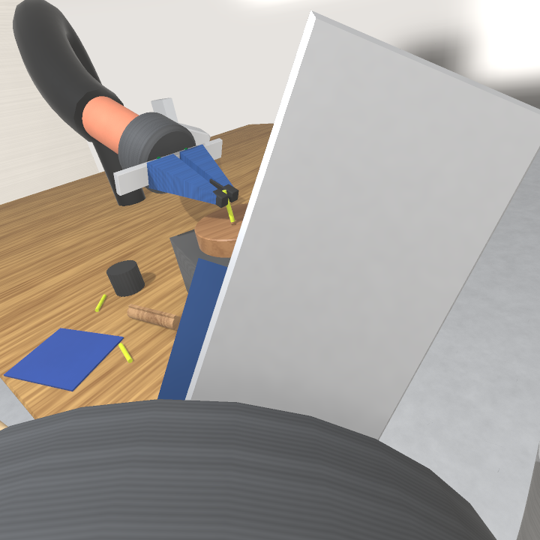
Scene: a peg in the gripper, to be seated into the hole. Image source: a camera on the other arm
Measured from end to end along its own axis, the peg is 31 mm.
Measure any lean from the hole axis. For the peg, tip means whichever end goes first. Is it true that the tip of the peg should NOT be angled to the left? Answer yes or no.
no
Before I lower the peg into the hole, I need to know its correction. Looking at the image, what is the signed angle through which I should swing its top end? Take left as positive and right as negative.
-4°
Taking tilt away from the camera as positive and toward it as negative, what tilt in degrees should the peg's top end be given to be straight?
-8°
